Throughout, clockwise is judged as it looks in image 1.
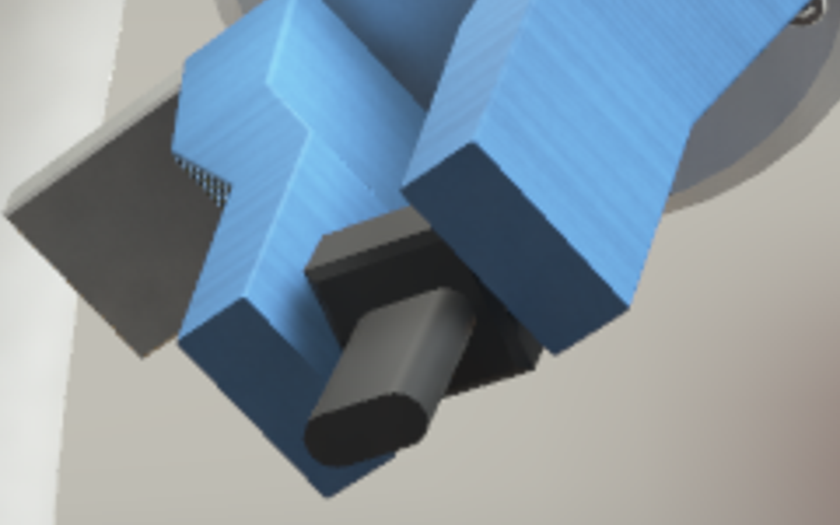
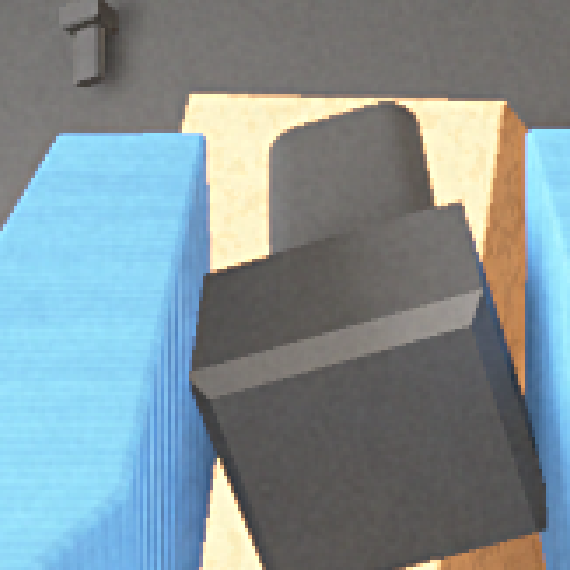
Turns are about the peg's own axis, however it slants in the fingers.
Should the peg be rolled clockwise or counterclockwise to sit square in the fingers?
Counterclockwise
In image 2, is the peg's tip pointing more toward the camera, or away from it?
Away
